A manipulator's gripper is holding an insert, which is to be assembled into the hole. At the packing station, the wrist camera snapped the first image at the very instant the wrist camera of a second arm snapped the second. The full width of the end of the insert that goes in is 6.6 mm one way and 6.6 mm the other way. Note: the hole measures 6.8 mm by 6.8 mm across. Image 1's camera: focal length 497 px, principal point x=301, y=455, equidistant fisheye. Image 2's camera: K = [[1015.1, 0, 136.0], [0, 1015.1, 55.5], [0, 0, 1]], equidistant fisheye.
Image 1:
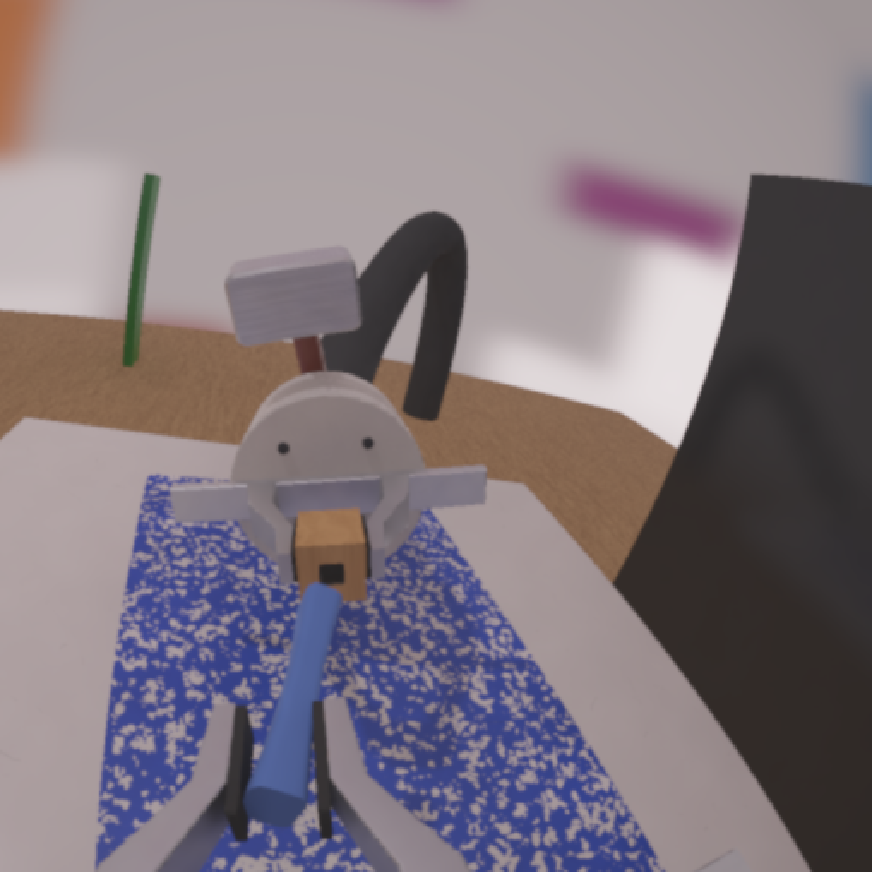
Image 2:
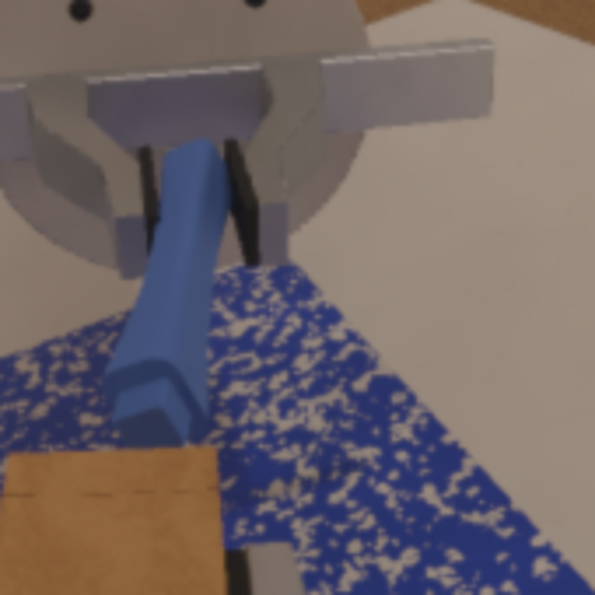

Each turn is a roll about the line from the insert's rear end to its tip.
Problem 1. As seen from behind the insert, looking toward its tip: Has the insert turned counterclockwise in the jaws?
no
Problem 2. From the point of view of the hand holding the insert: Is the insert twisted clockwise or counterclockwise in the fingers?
clockwise
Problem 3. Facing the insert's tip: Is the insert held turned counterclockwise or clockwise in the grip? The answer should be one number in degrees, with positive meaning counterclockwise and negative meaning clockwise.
23.3
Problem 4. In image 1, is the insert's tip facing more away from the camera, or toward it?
away
